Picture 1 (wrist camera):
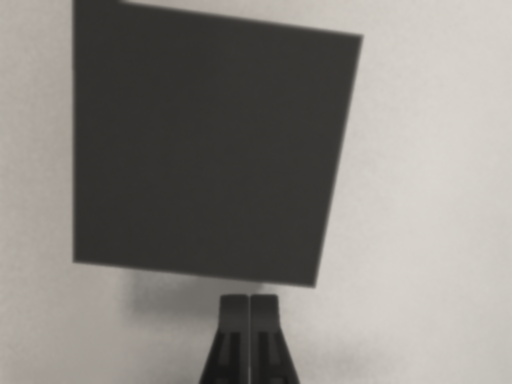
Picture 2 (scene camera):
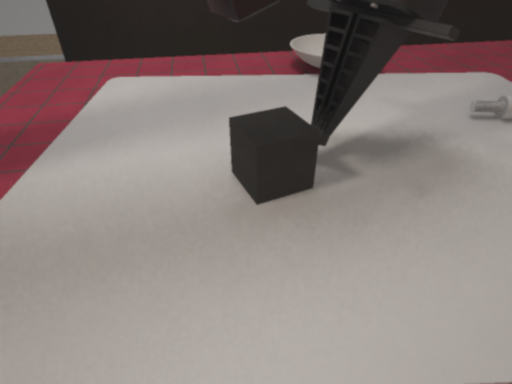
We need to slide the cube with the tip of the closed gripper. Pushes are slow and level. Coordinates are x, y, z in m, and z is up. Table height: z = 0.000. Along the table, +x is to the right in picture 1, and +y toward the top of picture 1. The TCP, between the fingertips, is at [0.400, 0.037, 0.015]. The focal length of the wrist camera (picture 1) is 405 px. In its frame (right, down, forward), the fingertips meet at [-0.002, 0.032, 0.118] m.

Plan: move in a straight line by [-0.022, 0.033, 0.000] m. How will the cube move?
It slides, and turns clockwise by about 15° (seen from above).

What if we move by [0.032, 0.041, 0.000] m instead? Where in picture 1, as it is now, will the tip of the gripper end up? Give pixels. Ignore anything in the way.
[370, 163]
